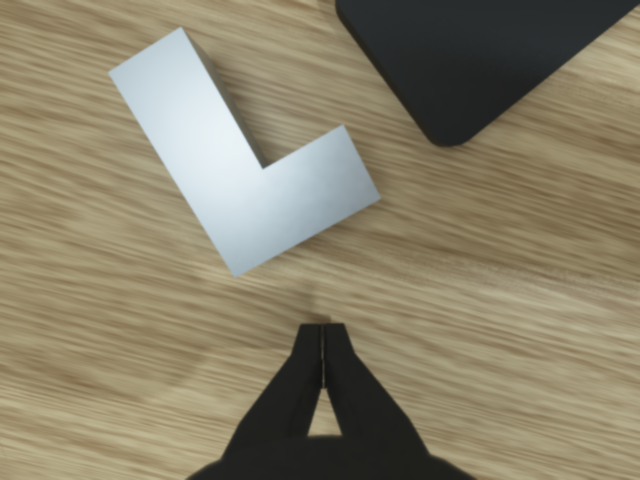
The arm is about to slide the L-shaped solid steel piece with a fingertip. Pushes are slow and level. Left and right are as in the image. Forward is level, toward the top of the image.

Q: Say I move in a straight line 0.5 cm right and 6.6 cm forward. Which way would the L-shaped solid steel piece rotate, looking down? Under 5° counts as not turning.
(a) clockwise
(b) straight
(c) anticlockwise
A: c
